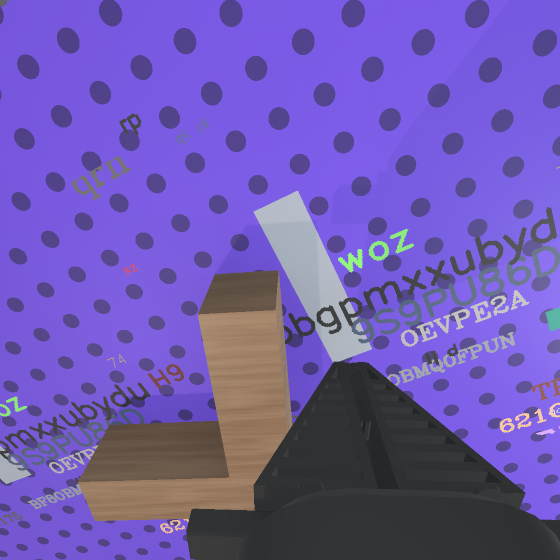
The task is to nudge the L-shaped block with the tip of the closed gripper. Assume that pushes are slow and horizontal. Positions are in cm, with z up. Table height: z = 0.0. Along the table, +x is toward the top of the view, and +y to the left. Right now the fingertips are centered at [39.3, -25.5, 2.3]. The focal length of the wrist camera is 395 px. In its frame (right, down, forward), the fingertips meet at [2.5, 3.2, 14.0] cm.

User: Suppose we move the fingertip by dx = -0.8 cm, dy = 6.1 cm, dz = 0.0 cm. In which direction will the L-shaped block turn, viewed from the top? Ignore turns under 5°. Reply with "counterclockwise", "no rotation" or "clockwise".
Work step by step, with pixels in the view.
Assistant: The push goes from [349, 370] to [180, 386].
In the view, it goes mostly left.
The center of mass is at [221, 428]. Projected to the push's height, it's at [217, 444].
The push's line passes above the center of mass.
Pushing left, above the center of mass, turns it counterclockwise.
Answer: counterclockwise
